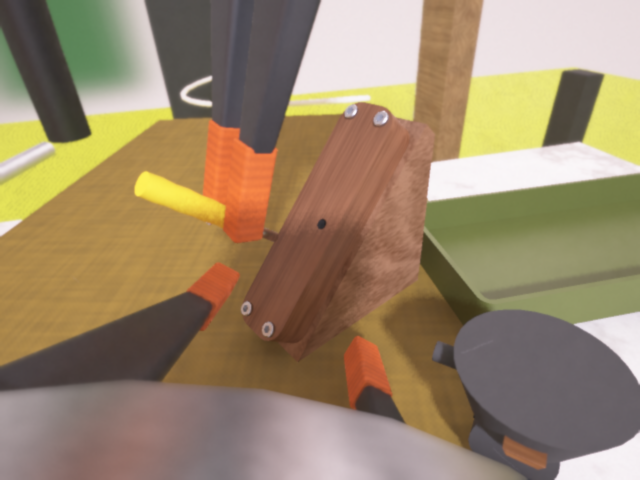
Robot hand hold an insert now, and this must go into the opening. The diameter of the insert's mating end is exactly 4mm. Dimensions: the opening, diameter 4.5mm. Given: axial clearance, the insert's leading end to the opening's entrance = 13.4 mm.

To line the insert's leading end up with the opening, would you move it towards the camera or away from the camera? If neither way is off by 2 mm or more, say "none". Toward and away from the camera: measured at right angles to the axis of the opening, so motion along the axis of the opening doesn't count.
Towards
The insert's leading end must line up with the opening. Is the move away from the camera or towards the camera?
Towards
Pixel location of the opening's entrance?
(321, 224)
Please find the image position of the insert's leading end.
(275, 237)
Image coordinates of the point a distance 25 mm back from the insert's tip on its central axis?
(223, 216)
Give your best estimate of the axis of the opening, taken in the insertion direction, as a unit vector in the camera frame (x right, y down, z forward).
[0.60, 0.27, 0.75]
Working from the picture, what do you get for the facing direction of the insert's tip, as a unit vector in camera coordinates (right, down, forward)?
[0.60, 0.27, 0.75]
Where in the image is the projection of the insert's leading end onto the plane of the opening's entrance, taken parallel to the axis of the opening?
(297, 246)
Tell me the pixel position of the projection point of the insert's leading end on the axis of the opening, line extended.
(299, 213)
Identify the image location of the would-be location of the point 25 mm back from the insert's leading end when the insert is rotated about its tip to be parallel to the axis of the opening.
(223, 216)
